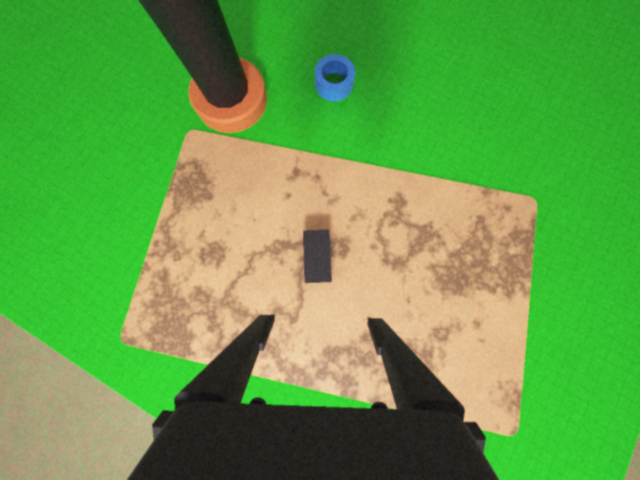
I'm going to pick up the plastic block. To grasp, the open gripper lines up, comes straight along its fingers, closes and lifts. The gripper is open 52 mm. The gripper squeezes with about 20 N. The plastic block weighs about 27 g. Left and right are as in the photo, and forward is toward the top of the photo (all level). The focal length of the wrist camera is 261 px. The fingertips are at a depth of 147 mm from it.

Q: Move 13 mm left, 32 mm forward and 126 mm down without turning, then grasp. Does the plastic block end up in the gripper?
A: Yes
